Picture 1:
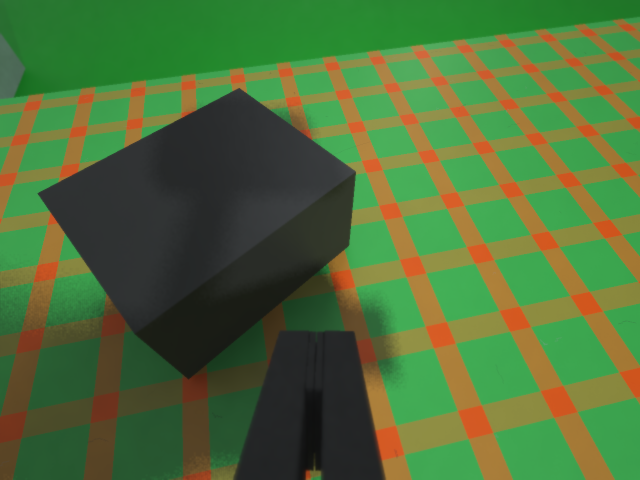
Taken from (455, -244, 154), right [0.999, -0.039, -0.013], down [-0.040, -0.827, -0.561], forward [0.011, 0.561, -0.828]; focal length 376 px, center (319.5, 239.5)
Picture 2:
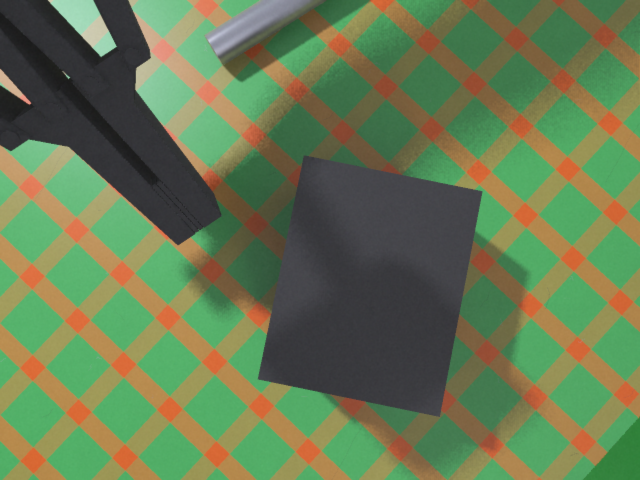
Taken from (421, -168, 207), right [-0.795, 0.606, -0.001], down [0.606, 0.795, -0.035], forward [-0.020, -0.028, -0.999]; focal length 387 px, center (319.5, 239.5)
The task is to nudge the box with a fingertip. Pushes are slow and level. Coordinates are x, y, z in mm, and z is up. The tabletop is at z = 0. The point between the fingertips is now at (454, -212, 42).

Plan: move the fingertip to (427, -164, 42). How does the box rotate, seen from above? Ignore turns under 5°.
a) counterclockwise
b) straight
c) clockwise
b

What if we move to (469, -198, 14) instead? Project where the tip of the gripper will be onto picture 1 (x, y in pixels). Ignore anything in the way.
(357, 346)

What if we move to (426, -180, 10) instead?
(250, 311)

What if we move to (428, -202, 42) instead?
(233, 335)

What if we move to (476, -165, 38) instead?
(373, 237)

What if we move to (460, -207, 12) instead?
(334, 373)
